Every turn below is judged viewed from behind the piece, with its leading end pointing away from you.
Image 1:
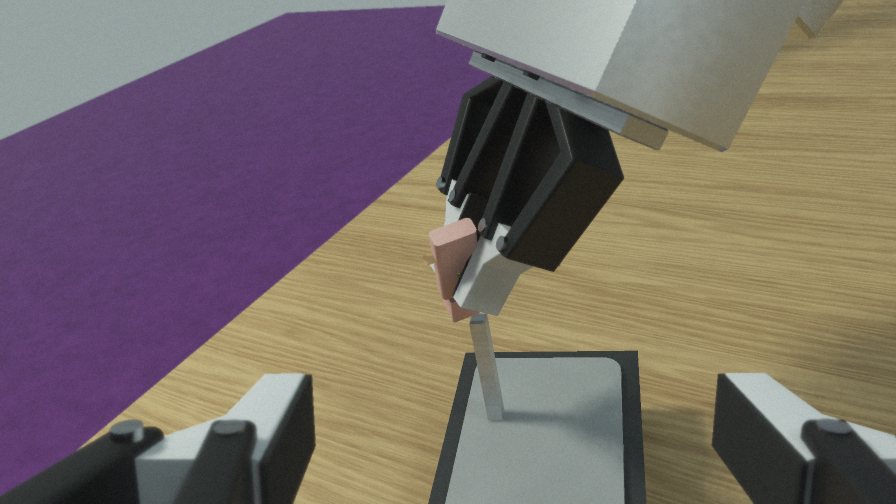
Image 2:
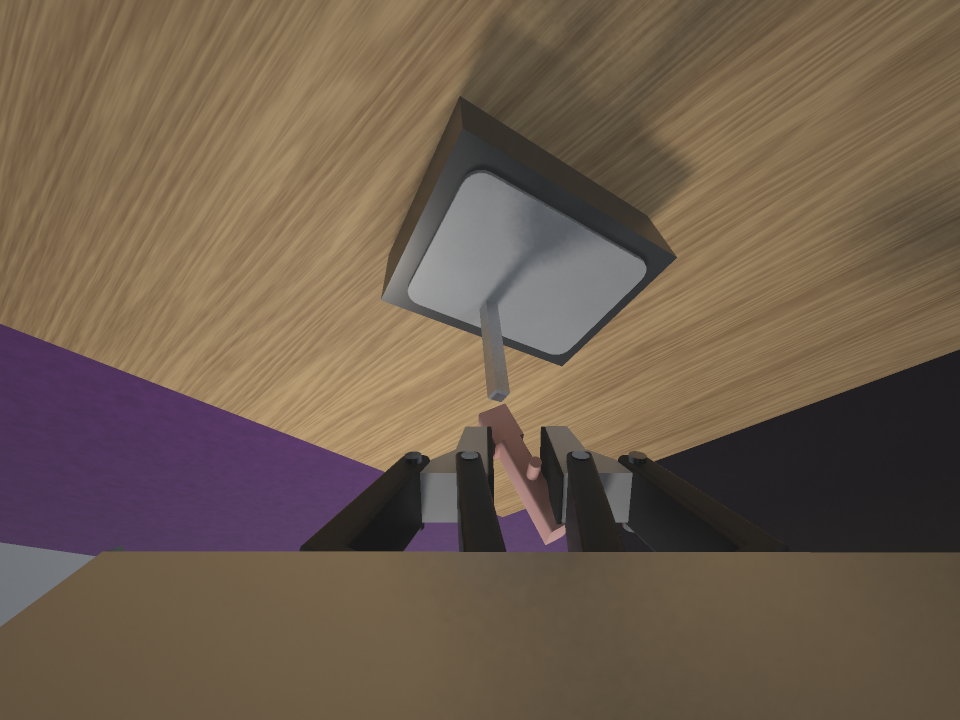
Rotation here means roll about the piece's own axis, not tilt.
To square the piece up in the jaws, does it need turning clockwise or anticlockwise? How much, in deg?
anticlockwise, 1°
